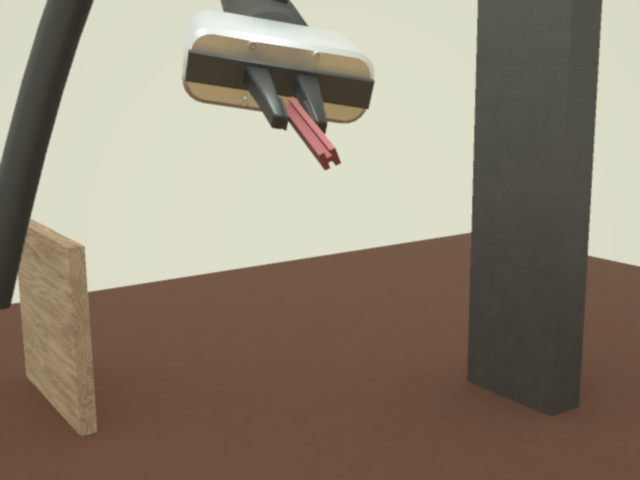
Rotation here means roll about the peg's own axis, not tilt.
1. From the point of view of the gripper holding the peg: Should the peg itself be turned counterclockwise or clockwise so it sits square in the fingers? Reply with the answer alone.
Counterclockwise
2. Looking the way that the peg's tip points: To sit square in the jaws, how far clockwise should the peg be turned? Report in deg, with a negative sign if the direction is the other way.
-31
